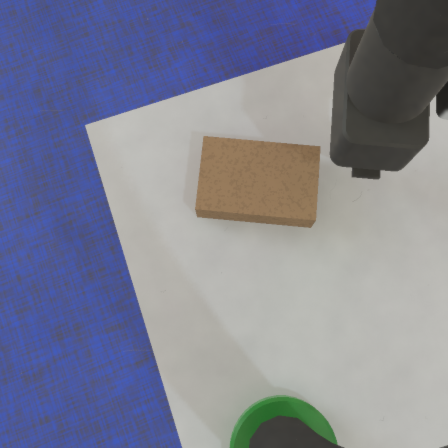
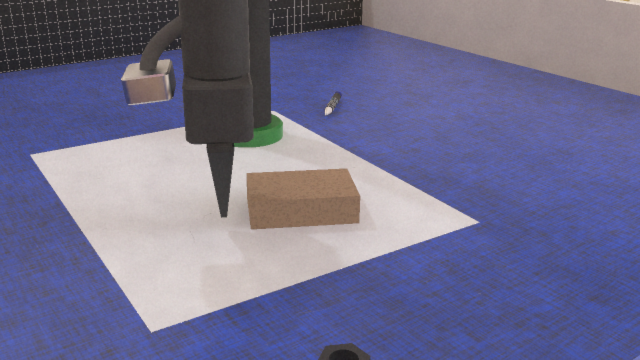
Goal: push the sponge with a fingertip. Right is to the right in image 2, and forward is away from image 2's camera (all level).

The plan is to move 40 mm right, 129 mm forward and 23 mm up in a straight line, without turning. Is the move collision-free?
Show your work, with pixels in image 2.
Path of the gripper's tip: [223, 215] to [274, 145]
Height above the table: 15 mm to 39 mm
After 51 mm, a finger hits the sponge at [247, 182].
Answer: No.
